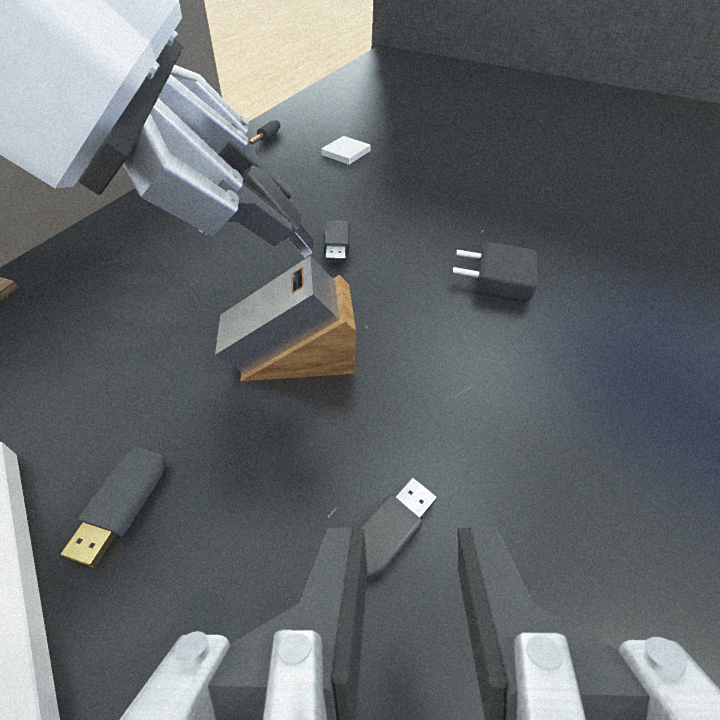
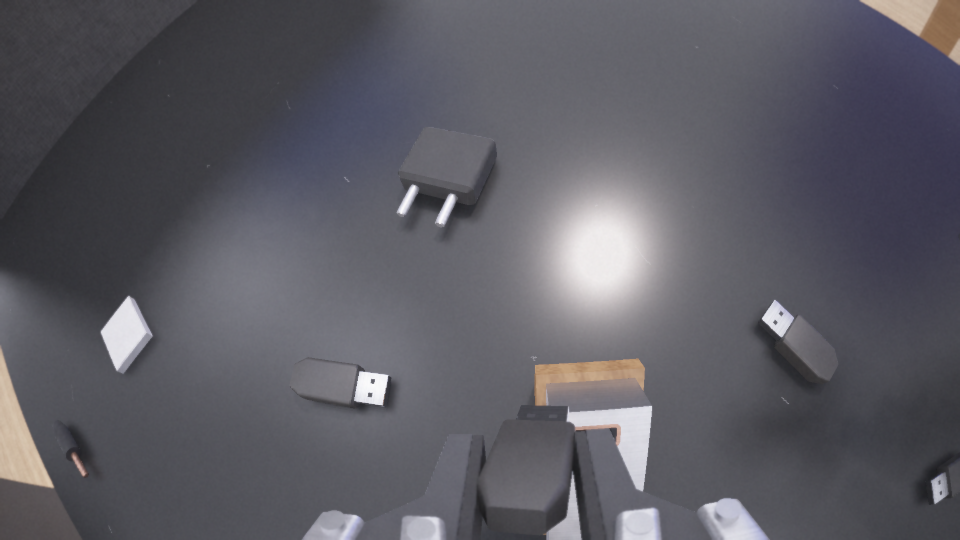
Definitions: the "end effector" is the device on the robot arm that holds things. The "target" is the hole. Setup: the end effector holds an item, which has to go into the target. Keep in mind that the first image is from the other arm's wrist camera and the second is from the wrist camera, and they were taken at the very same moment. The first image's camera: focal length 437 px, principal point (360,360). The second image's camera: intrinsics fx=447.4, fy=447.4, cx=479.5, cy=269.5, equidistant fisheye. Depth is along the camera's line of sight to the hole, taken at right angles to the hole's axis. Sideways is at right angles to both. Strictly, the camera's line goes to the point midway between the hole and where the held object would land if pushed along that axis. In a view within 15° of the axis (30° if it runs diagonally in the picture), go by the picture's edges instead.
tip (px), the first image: (309,248)
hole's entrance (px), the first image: (297,280)
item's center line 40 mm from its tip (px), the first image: (246,174)
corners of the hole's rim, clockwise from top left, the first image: (292,274), (301,268), (302,286), (293,292)
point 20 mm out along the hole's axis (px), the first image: (266,250)
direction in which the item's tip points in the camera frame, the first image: [0.57, 0.61, 0.56]
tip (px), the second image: (544,413)
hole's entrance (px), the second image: (593,437)
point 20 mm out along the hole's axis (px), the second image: (605,481)
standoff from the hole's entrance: 2.3 mm
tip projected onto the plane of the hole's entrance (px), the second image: (544,408)
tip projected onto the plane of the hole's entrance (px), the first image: (312,252)
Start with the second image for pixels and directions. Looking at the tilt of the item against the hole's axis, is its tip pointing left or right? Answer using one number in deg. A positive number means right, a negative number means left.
9
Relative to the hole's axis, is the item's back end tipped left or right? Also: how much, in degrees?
left, 9°
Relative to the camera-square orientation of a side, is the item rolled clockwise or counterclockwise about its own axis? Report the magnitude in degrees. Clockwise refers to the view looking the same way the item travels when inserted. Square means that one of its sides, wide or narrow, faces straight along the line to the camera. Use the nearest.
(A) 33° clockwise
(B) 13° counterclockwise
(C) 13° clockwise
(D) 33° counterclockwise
B
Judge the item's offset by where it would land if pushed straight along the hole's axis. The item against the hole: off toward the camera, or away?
toward the camera
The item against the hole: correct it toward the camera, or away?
away
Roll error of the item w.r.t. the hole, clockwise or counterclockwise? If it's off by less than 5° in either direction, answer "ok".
ok
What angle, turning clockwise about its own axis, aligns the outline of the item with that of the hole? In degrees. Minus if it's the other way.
0
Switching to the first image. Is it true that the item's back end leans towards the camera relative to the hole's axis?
no
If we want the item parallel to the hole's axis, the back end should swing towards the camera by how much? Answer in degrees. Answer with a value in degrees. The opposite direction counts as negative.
9
